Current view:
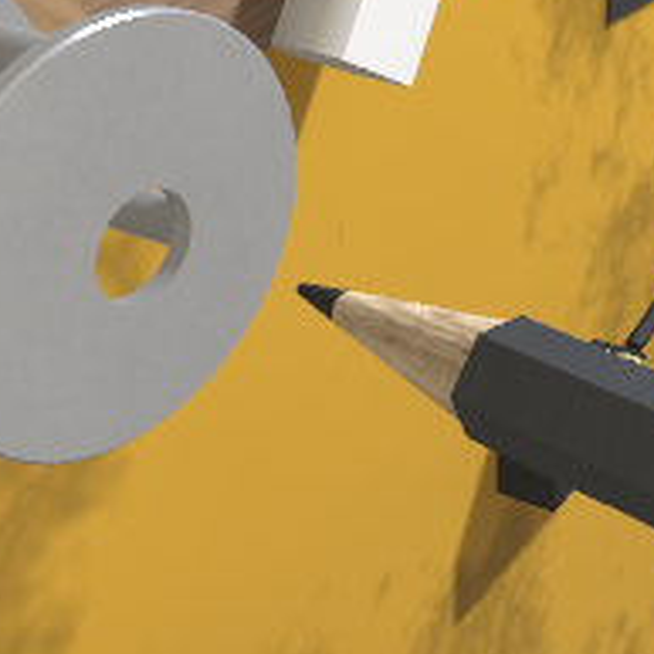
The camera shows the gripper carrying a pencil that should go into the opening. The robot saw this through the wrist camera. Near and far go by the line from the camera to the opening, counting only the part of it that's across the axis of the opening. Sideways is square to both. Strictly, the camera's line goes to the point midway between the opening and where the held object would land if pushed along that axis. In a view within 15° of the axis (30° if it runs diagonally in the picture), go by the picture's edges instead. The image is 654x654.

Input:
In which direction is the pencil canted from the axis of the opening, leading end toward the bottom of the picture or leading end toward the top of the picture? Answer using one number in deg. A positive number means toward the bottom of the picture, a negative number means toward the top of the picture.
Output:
-5
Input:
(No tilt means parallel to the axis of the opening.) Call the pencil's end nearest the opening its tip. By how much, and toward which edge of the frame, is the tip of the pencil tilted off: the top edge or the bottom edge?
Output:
5° toward the top edge
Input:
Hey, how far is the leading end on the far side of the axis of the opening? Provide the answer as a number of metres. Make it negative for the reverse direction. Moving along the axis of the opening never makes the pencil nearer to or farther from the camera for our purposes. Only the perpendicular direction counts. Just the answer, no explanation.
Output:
-0.0027
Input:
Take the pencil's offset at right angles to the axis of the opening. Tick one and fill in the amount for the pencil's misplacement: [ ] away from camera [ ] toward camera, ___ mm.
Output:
Toward camera, 2.7 mm
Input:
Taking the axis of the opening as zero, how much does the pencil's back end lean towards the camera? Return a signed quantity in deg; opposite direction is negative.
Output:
6
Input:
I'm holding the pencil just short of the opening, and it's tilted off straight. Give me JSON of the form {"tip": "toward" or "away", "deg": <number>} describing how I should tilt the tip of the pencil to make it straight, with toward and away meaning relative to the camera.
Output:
{"tip": "toward", "deg": 6}
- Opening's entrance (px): (145, 246)
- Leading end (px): (300, 288)
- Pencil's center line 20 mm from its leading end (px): (472, 365)
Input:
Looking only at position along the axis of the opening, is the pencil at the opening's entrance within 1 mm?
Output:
No
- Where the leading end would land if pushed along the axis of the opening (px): (127, 235)
